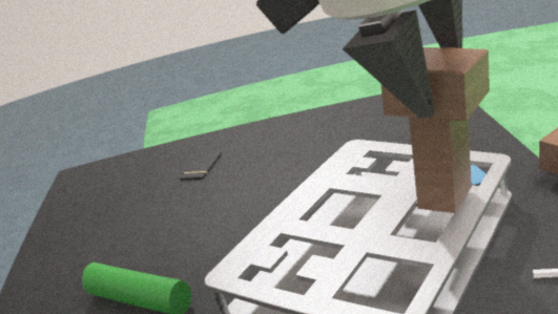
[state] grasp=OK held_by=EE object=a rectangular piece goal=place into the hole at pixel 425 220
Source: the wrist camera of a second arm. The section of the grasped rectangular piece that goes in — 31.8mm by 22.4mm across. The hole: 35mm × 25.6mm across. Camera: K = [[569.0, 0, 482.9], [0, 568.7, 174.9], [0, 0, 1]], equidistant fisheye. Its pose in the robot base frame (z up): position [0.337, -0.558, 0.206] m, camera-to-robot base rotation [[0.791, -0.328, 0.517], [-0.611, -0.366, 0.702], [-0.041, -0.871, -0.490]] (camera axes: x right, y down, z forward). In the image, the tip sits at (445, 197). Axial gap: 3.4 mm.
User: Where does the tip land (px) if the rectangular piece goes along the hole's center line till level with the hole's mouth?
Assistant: (445, 202)
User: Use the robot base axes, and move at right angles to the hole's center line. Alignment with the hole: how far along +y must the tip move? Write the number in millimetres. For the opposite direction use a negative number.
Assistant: -7.9
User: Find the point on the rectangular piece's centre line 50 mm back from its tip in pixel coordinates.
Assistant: (439, 116)
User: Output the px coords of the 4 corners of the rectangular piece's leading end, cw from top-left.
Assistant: (436, 182), (471, 186), (455, 213), (417, 208)
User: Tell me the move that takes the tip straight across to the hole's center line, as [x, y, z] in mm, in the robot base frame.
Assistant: [-19.3, -7.9, 0.0]
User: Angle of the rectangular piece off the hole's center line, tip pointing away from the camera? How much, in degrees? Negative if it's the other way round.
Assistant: -2
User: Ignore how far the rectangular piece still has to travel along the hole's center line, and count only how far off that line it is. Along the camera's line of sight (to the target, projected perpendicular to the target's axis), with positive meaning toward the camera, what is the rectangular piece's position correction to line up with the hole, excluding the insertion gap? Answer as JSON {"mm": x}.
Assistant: {"mm": 16.6}
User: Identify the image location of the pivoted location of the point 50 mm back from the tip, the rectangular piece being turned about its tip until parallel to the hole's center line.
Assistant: (438, 118)
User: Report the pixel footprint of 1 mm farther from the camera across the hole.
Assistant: 1.0
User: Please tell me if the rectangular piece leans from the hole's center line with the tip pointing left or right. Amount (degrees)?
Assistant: left, 1 degree
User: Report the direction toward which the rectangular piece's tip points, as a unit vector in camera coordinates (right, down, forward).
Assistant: [0.03, 0.89, 0.46]
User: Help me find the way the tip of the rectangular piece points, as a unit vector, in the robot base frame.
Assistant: [-0.03, -0.02, -1.00]
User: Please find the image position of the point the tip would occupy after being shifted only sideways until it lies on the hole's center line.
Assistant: (424, 215)
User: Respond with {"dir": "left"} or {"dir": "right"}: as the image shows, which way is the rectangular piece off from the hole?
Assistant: {"dir": "right"}
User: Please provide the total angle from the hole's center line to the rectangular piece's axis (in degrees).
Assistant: 2 degrees
